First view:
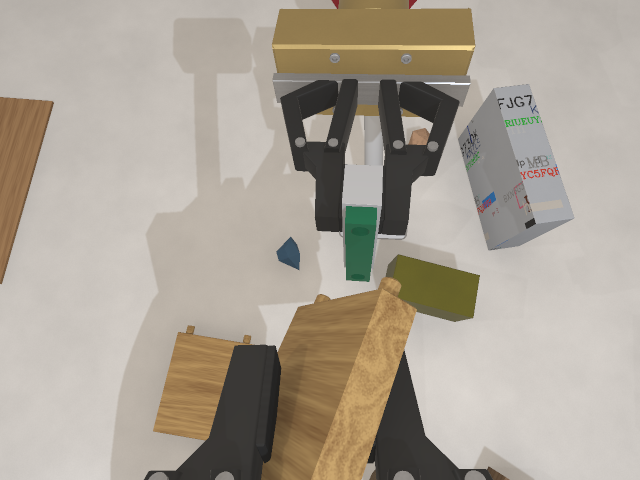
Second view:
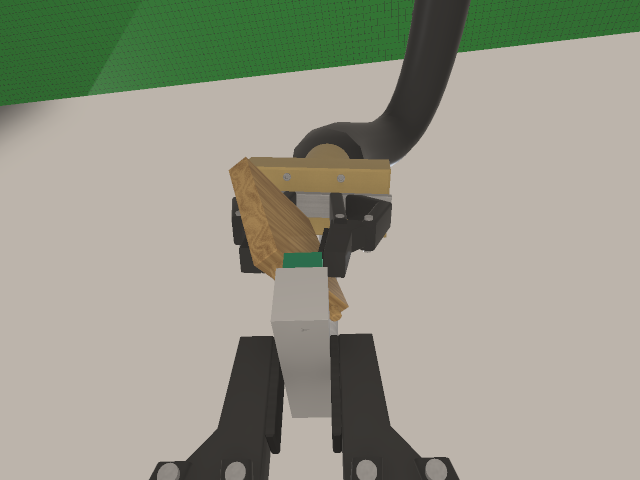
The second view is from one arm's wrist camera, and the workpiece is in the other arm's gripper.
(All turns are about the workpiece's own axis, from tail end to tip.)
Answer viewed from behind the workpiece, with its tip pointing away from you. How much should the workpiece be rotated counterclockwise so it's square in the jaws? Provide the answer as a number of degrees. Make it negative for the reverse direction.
+31
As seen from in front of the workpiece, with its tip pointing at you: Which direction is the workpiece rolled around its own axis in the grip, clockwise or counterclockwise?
counterclockwise
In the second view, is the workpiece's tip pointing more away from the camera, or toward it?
toward
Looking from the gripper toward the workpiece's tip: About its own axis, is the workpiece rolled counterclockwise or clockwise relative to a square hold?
clockwise
